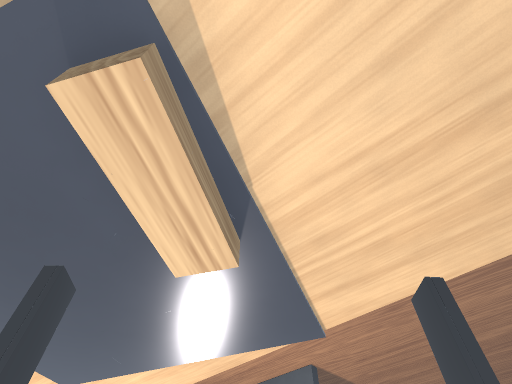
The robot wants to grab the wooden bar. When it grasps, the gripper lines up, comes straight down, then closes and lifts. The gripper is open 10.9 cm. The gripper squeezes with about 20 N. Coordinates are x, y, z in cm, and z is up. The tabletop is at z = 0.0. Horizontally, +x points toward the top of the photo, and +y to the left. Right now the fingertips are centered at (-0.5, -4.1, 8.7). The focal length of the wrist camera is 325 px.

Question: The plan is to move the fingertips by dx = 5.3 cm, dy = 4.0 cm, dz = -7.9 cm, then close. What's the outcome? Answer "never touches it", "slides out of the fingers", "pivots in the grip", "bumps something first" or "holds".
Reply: slides out of the fingers

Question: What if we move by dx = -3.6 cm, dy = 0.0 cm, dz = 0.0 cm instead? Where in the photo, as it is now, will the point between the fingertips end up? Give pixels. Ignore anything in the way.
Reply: (247, 340)

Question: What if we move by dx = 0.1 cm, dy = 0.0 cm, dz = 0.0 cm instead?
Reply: (245, 281)

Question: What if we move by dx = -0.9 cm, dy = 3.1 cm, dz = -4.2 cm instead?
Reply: (177, 214)

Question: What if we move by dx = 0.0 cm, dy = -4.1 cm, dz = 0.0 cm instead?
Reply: (377, 283)
